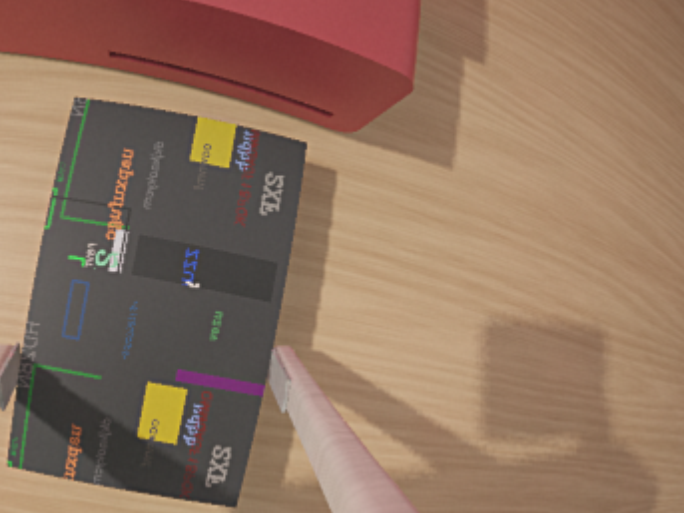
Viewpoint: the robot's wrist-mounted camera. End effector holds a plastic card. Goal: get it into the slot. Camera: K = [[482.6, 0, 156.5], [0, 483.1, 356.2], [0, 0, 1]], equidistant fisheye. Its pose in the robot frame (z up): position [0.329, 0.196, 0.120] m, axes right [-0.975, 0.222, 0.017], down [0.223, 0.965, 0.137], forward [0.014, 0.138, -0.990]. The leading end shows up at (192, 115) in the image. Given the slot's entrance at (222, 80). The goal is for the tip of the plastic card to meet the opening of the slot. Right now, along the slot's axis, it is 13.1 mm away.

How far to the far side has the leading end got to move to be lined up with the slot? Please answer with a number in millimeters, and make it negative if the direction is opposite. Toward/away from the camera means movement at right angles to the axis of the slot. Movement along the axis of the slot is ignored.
+4.4

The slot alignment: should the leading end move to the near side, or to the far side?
Far side

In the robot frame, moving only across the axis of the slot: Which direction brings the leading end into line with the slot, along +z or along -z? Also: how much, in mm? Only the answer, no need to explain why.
4.3 mm -z

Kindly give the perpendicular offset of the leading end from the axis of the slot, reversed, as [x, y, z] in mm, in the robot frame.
[-4.2, 2.2, -4.3]

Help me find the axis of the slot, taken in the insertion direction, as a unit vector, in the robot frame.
[-0.46, -0.89, 0.00]

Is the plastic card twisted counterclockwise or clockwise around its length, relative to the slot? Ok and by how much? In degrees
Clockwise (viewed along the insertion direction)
0.5° counterclockwise

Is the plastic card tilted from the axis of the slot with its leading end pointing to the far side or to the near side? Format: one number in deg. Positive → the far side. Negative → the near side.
+2.1

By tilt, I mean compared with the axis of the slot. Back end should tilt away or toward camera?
away

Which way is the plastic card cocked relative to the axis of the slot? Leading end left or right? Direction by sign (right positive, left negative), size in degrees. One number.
-3.7

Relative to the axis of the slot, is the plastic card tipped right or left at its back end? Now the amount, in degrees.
3.7° right

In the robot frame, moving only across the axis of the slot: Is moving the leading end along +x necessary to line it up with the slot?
No

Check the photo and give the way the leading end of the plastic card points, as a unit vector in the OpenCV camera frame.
[0.19, -0.98, -0.09]

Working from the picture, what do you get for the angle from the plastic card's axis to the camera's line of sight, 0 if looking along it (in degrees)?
66.5

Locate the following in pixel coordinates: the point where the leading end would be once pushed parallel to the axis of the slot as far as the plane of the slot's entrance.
(205, 67)
